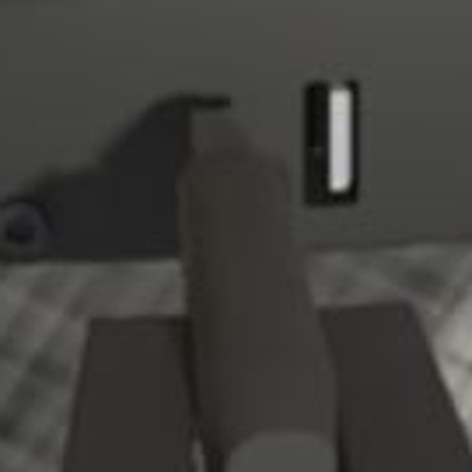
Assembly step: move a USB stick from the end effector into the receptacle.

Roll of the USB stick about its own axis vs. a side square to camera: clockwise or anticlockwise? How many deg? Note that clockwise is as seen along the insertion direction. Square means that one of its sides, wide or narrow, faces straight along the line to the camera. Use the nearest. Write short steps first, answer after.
Across its leading end, its midline runs from x=192, y=173 to x=244, y=169
Square to the camera, that would run from x=192, y=176 to x=243, y=166
So it's rolled about 8° clockwise
Answer: Clockwise, 8 degrees
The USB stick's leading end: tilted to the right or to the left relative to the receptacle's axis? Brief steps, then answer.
Leading end at x=218, y=171
30 mm back along its center line: x=253, y=362
If it were straight, that would be at x=239, y=364
The difference has a component of 14.0 px to the right
At about 15.17 px/mm, that's 14.0 / 15.17 = 0.9 mm
Its back end leans asin(0.9 / 30) = 2° that way, so its leading end points to the left
Answer: Left
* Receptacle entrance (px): x=331, y=145
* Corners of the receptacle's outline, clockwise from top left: x=302, y=81, x=360, y=78, x=359, y=205, x=302, y=209
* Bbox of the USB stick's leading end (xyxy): [190, 106, 245, 233]
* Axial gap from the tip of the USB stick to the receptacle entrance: 4.4 mm
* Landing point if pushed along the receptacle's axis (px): x=216, y=150
